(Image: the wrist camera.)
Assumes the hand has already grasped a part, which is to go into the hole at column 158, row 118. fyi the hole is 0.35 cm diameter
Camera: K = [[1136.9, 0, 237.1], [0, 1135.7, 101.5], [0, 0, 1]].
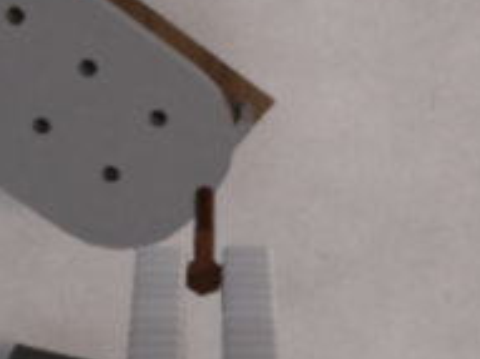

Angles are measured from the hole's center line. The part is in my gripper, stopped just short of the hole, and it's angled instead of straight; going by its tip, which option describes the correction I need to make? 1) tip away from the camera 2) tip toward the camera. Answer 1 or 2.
1
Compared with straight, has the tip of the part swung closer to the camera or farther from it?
closer
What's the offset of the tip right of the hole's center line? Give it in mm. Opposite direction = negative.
10
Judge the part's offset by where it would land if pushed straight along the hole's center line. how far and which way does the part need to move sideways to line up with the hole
10 mm left
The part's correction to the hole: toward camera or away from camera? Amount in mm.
Away from camera, 8 mm.
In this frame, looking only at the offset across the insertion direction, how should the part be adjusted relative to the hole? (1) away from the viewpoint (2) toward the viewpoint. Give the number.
1
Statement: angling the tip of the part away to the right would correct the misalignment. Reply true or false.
true
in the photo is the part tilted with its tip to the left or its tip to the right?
left
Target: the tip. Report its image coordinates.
[204, 193]
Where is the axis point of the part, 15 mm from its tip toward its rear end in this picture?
[204, 256]
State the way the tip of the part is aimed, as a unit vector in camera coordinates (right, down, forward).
[-0.02, -0.51, 0.86]
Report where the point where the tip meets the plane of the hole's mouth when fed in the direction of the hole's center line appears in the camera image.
[222, 91]
